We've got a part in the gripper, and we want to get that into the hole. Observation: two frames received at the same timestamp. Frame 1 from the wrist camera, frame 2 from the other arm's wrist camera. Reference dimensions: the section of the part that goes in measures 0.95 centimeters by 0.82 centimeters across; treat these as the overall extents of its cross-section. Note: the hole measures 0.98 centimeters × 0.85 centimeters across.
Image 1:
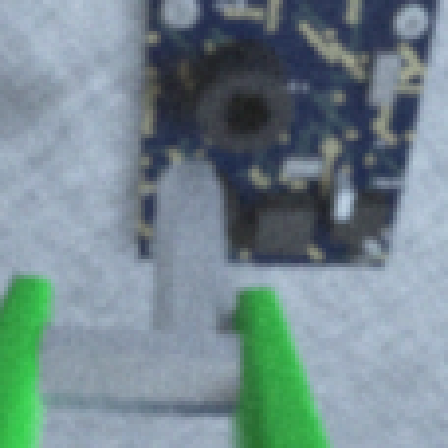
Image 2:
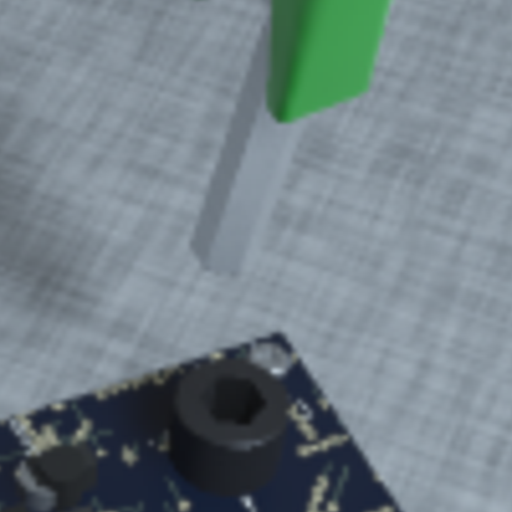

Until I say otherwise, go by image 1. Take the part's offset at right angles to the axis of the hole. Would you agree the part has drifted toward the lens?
Yes
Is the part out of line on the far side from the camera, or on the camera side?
On the camera side, 1.6 mm.
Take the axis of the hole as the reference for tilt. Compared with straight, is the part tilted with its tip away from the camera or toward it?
It's tilted with its tip away from the camera.
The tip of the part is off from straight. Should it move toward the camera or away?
toward
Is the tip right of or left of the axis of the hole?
Left
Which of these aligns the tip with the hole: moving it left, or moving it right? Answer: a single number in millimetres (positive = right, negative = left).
9.6
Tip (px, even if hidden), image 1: (189, 183)
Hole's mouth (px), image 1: (245, 114)
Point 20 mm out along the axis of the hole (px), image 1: (252, 182)
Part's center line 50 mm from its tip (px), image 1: (192, 395)
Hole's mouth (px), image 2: (233, 400)
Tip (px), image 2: (220, 255)
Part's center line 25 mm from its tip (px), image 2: (266, 125)
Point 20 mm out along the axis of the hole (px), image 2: (249, 312)
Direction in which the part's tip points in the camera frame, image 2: [-0.10, 0.70, 0.71]
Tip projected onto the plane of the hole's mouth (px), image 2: (204, 351)
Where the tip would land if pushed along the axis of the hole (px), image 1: (188, 110)
